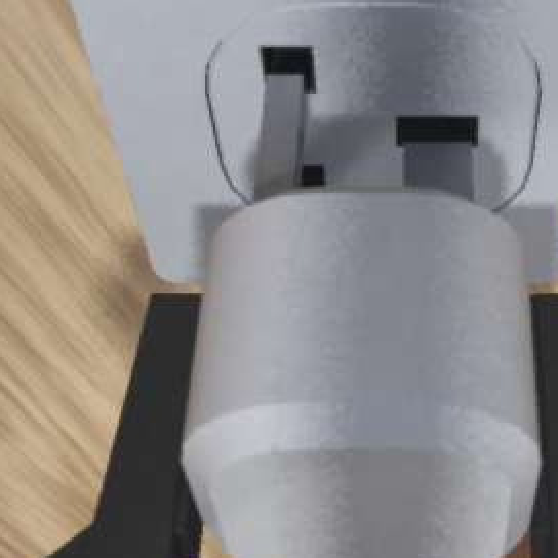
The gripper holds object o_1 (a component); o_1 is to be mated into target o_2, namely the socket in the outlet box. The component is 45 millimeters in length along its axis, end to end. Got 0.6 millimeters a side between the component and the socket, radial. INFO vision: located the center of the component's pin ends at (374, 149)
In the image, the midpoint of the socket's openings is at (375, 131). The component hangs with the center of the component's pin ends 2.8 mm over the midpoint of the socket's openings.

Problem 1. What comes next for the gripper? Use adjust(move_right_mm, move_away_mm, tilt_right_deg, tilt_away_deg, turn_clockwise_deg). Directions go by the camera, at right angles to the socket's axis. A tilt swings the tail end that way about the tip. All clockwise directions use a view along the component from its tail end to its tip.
adjust(0.0, 0.0, 0, 0, 0)
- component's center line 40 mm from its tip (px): (364, 474)
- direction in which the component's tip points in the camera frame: [0.00, -0.76, 0.65]
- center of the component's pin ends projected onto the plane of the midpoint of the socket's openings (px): (375, 131)
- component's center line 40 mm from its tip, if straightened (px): (364, 474)
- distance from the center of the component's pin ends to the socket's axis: 0 mm
